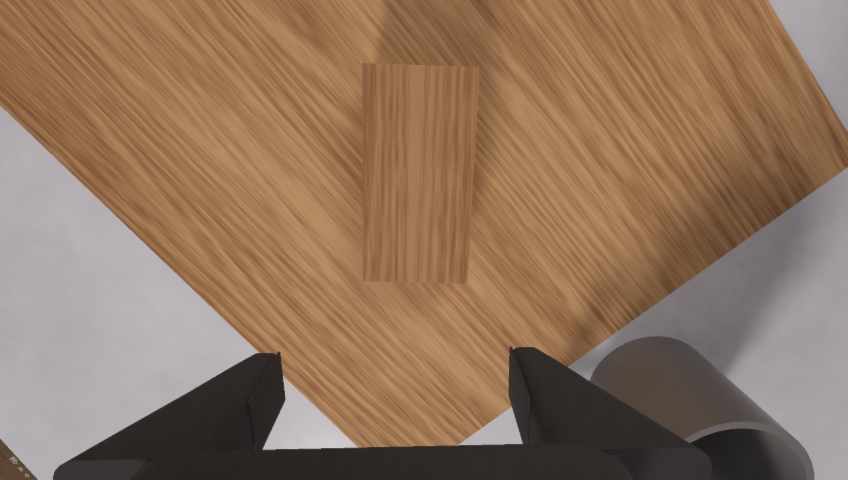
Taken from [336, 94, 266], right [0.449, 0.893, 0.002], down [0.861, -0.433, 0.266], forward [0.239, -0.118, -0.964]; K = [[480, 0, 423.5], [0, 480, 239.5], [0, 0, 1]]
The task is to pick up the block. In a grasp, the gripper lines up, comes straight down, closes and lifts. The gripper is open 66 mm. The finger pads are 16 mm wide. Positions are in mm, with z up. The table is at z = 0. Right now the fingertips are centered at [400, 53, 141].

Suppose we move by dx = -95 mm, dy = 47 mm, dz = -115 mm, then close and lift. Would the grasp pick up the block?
No.

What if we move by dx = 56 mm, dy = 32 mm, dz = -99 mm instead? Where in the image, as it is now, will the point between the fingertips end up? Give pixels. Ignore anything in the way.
[512, 331]

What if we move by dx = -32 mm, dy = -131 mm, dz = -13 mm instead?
[7, 434]
